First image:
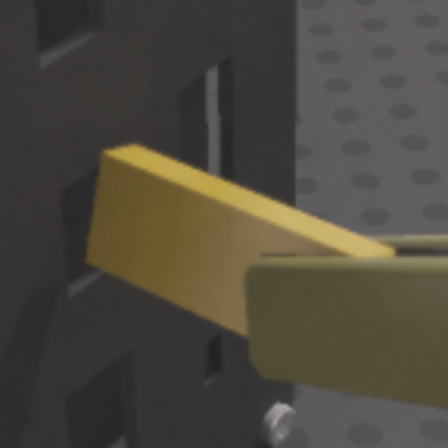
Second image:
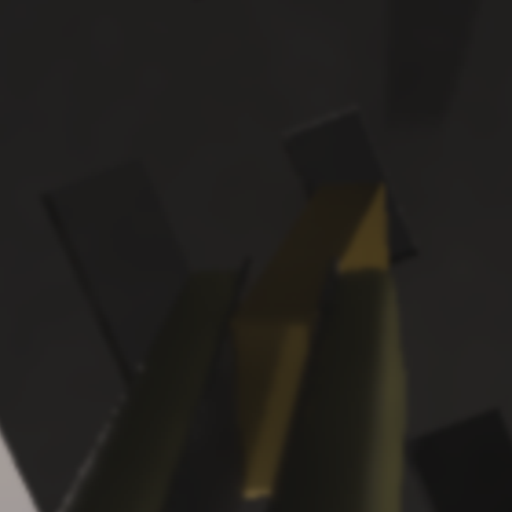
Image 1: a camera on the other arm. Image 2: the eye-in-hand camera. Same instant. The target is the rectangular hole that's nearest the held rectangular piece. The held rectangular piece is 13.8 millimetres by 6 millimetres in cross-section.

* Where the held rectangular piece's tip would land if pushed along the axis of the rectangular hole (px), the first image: [90, 193]
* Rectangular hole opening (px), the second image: [350, 195]
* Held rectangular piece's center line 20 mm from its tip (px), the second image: [319, 325]
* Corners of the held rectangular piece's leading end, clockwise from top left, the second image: [325, 187], [379, 186], [386, 314], [333, 316]
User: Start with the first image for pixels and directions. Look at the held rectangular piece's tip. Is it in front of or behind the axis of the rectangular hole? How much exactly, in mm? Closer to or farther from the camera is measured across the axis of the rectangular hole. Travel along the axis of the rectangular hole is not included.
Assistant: 2.8 mm in front
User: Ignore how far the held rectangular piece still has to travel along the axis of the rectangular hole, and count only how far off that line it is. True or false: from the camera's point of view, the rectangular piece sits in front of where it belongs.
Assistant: True
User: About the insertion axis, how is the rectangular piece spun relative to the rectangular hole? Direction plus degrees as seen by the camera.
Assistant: CW 20°
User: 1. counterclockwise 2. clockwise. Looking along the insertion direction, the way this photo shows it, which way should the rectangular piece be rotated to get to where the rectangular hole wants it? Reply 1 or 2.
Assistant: 1
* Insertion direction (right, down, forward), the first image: [-0.72, -0.37, 0.59]
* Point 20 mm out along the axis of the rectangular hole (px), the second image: [311, 252]
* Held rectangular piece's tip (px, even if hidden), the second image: [356, 251]
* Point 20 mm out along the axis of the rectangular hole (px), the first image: [215, 293]
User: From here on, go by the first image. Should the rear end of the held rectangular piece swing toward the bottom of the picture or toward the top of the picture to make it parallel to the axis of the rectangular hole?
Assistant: Down
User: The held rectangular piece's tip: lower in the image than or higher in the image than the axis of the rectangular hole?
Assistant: Higher
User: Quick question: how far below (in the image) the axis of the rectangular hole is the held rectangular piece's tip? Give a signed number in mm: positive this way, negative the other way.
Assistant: -4.0
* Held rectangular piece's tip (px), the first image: [107, 202]
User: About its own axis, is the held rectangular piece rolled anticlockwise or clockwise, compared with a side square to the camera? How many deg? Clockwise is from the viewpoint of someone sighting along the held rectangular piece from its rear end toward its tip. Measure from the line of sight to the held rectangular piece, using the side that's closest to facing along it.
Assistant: 24° anticlockwise
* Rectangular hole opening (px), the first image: [87, 229]
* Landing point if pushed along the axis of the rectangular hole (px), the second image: [361, 243]
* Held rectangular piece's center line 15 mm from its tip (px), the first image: [205, 244]
